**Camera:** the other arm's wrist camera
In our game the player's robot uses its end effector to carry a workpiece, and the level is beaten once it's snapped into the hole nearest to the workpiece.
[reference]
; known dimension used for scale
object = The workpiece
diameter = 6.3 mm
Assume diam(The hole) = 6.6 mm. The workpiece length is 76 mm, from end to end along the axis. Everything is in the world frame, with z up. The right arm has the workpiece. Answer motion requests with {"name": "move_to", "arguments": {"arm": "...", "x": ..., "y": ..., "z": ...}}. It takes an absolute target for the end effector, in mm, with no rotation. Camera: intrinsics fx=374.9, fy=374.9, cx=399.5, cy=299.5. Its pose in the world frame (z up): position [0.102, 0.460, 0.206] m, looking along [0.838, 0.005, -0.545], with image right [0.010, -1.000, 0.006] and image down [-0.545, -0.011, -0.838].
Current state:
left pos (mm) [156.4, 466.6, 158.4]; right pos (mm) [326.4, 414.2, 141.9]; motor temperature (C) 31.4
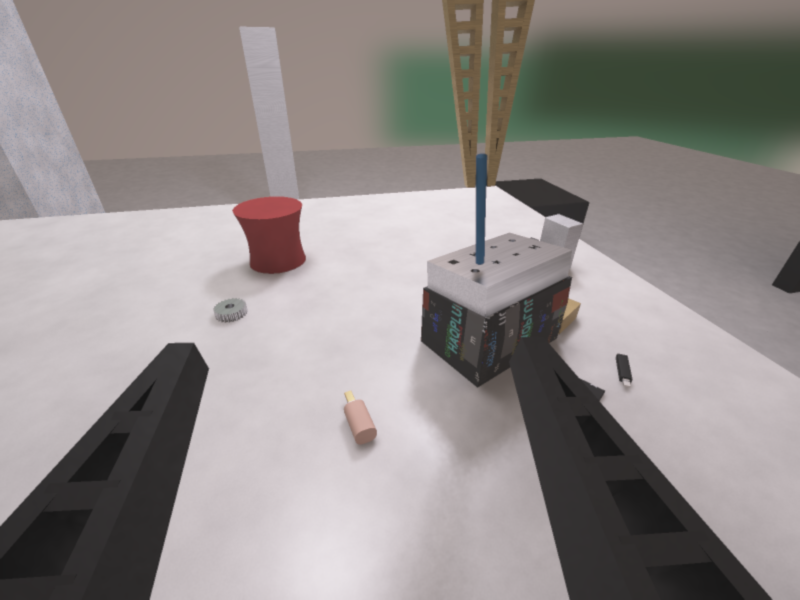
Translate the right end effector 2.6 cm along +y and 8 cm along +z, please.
{"name": "move_to", "arguments": {"arm": "right", "x": 326.4, "y": 440.2, "z": 221.9}}
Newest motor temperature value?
31.4 C
